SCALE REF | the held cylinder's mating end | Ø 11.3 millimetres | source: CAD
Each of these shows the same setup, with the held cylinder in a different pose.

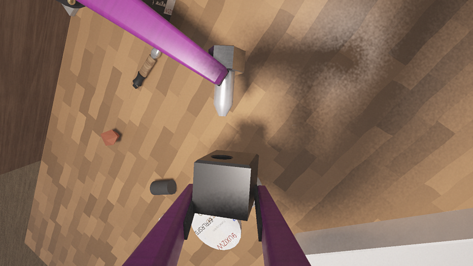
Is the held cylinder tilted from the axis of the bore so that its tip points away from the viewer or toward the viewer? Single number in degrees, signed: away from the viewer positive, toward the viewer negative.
0

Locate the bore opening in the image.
[222, 157]

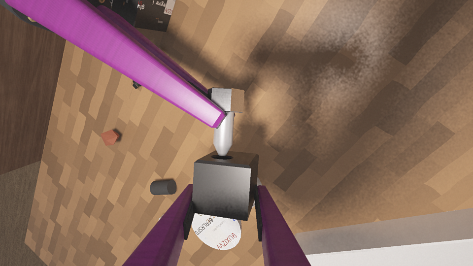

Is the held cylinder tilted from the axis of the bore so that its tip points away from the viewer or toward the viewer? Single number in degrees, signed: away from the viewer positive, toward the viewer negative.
0

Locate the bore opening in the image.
[222, 157]
